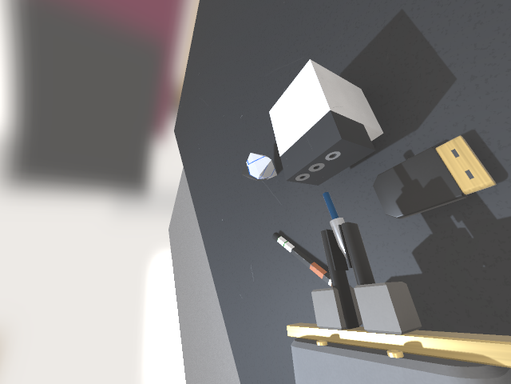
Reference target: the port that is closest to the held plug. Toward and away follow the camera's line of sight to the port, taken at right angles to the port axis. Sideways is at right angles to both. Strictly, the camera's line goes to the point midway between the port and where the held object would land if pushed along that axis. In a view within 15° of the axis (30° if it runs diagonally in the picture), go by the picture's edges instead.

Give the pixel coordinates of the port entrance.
(316, 167)

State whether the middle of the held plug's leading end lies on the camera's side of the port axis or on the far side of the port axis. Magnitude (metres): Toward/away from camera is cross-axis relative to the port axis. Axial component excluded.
far side, 0.0005 m

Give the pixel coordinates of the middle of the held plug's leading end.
(325, 192)

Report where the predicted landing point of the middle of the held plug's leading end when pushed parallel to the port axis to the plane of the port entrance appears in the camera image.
(317, 167)

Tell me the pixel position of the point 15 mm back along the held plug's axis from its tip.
(334, 215)

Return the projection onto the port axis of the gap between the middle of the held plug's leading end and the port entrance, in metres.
0.0181 m

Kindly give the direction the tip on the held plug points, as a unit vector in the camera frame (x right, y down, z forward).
[-0.19, -0.87, 0.46]

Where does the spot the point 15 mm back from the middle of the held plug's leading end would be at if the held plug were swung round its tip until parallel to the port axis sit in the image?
(332, 216)
